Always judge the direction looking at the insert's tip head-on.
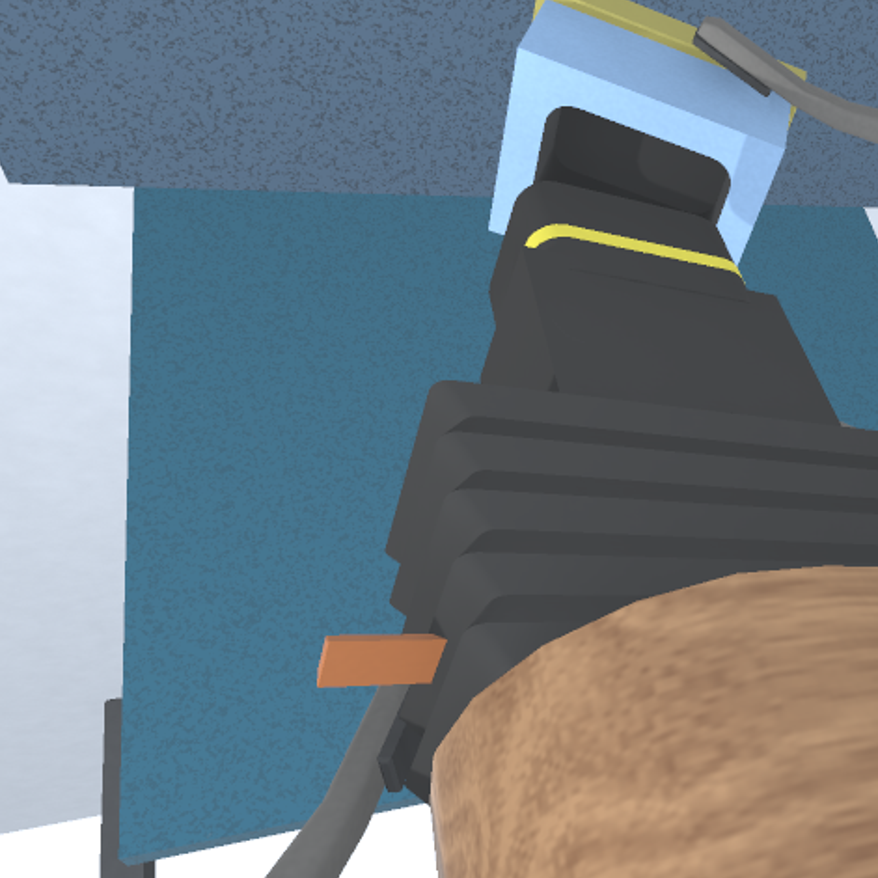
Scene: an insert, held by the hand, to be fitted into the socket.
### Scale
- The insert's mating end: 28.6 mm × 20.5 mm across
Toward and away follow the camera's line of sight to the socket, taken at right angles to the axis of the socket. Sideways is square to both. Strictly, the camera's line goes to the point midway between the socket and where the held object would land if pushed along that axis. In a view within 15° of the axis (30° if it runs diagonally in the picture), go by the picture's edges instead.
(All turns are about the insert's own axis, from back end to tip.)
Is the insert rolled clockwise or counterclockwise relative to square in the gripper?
Counterclockwise

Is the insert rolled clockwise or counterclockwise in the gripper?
Counterclockwise
